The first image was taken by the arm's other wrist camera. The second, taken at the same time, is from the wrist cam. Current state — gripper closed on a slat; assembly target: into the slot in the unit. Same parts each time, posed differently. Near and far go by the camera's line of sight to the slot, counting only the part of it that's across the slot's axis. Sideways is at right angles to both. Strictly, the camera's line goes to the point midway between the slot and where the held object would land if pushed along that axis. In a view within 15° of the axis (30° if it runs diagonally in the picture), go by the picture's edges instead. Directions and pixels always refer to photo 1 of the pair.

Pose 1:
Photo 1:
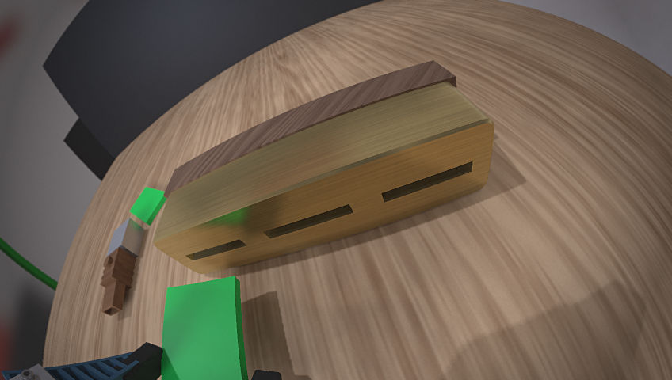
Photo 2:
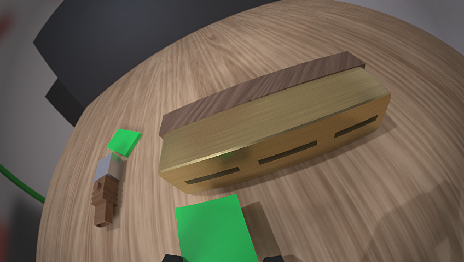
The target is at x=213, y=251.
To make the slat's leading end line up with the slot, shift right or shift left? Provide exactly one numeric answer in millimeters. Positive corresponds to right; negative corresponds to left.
3.2
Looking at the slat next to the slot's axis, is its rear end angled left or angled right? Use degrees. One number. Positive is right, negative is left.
4
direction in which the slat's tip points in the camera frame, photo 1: [-0.25, -0.64, 0.73]

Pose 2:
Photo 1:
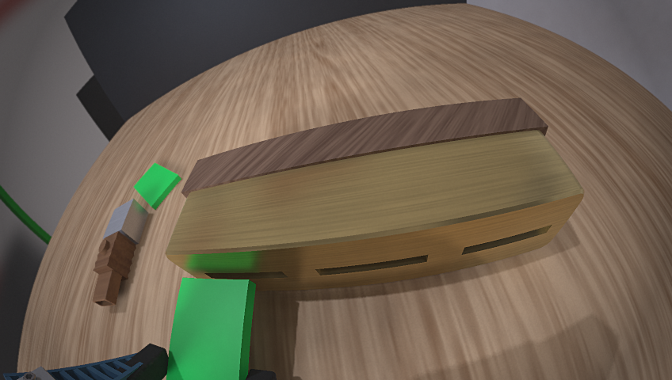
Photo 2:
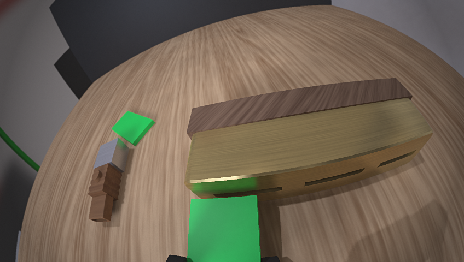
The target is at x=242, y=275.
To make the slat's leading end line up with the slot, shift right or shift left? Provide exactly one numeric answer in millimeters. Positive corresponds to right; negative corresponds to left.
10.6
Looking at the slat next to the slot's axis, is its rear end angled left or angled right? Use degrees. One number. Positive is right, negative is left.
2
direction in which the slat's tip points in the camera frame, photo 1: [-0.01, -0.78, 0.63]

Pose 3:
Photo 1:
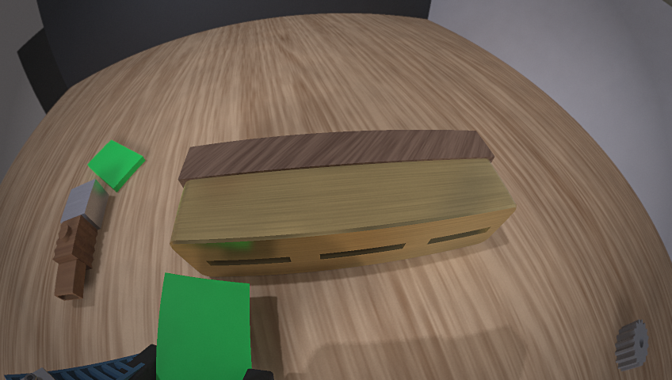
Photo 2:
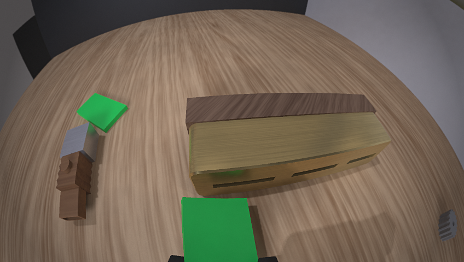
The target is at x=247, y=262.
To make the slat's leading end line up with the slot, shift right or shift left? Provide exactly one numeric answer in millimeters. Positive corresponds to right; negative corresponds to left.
17.8
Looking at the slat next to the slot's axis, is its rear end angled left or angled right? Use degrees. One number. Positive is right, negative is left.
-1
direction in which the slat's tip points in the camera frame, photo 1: [-0.14, -0.76, 0.63]
